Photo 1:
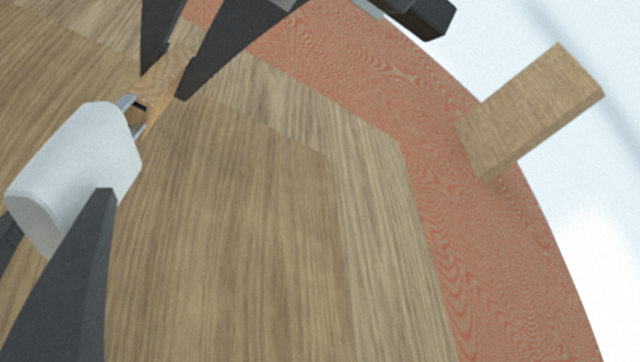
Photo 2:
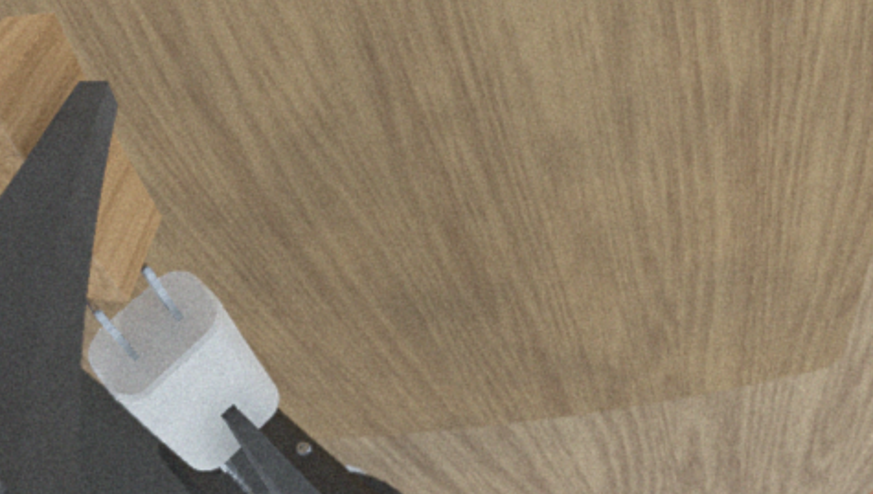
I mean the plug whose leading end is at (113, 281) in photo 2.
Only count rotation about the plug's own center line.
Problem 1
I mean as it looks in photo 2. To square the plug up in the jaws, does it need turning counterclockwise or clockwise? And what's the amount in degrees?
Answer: 0 degrees
